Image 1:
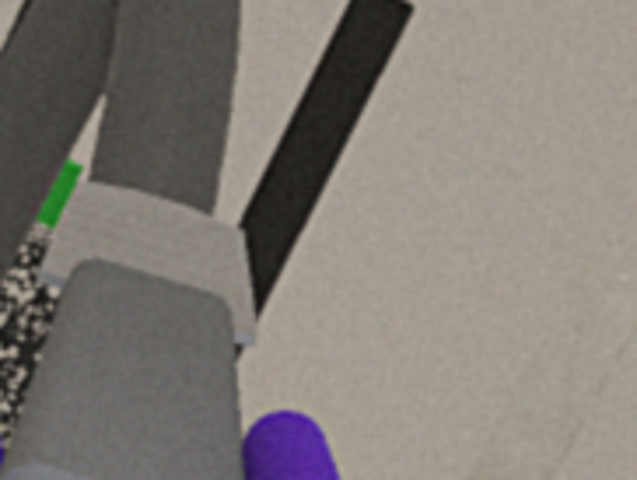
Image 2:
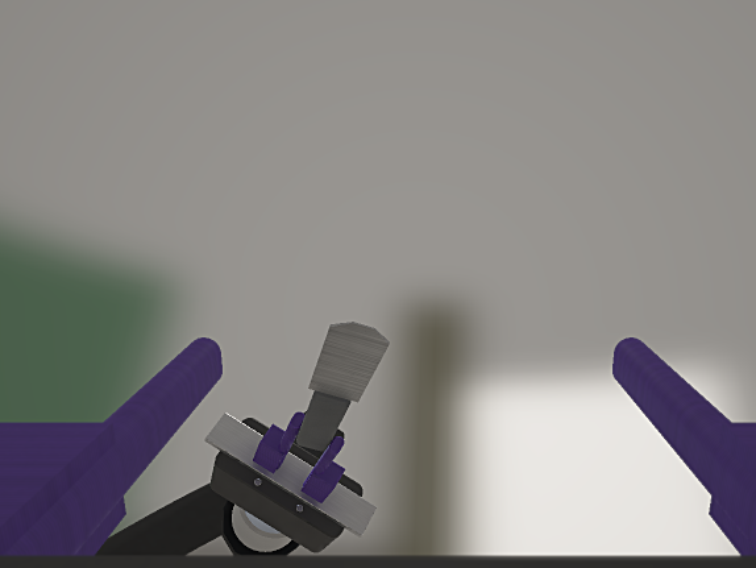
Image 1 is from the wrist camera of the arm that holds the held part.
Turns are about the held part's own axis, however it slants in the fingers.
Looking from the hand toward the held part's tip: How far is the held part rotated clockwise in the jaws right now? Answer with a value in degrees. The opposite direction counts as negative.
16.8
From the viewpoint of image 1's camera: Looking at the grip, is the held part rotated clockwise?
yes
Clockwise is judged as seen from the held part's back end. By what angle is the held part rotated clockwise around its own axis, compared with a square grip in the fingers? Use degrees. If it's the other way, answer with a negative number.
16.8
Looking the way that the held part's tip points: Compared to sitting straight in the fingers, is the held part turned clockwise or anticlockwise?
clockwise
